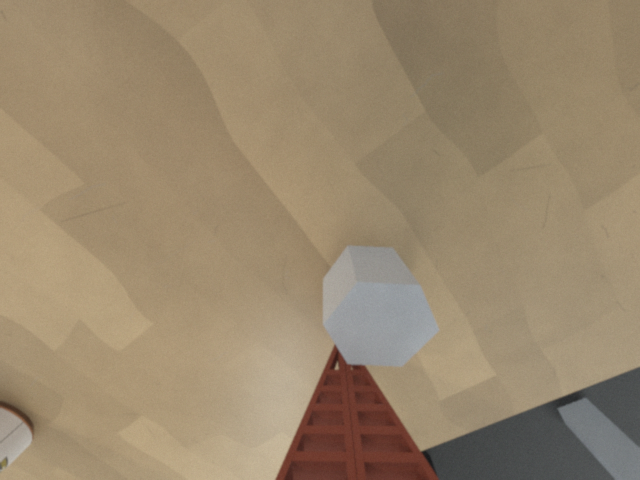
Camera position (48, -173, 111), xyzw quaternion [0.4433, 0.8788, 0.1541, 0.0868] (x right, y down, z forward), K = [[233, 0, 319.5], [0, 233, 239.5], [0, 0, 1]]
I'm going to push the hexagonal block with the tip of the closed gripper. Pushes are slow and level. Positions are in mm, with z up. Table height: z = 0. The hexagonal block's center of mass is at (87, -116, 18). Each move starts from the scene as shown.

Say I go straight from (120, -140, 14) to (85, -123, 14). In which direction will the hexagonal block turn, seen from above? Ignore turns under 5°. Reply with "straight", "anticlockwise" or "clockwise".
clockwise

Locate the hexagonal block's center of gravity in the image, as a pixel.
(372, 300)

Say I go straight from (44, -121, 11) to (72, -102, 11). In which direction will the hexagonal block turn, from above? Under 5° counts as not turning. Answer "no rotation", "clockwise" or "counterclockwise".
clockwise

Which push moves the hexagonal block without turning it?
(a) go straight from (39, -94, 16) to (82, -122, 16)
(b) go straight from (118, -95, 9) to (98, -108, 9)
(b)
